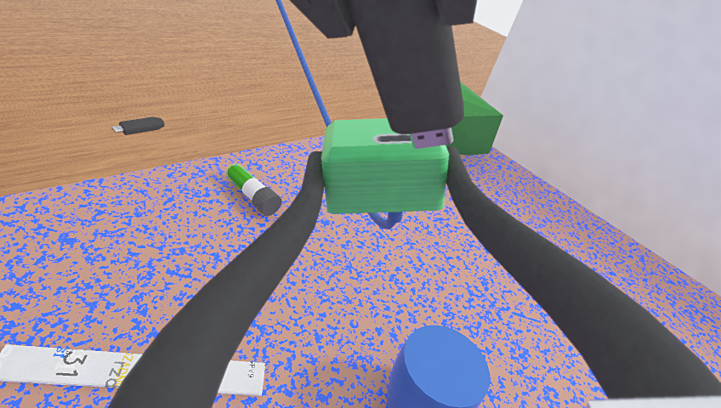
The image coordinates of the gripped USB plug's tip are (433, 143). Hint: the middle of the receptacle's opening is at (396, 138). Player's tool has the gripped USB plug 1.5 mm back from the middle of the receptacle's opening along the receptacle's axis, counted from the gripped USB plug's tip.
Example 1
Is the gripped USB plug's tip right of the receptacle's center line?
Yes
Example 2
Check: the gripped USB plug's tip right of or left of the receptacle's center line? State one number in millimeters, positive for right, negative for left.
7.7
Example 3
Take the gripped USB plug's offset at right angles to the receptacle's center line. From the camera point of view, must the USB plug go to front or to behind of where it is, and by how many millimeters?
To behind, 4.6 mm
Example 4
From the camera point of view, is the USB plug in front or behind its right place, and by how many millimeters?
In front, 4.6 mm
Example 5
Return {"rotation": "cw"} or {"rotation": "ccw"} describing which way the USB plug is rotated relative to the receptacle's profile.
{"rotation": "cw"}
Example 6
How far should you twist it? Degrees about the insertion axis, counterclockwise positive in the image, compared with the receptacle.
+10
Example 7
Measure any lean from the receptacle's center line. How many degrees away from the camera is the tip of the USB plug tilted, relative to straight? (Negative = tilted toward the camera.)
18°
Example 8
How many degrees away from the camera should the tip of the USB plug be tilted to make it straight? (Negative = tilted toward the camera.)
-18°
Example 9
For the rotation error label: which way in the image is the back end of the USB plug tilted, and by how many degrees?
Left, 13°
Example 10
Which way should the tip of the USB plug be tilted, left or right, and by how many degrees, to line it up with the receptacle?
Left, 13 degrees
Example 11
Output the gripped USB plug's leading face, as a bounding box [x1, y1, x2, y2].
[413, 137, 453, 149]
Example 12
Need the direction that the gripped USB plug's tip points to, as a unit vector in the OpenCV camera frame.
[0.30, 0.59, 0.75]
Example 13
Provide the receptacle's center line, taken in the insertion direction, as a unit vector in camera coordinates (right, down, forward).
[0.04, 0.81, 0.58]
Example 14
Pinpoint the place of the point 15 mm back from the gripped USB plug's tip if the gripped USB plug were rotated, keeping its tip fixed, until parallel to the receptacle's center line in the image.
(437, 70)
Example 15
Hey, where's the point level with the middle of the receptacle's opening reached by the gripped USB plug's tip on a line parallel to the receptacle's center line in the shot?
(432, 149)
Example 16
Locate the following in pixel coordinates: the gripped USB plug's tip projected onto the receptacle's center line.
(396, 132)
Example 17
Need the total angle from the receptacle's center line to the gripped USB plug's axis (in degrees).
22
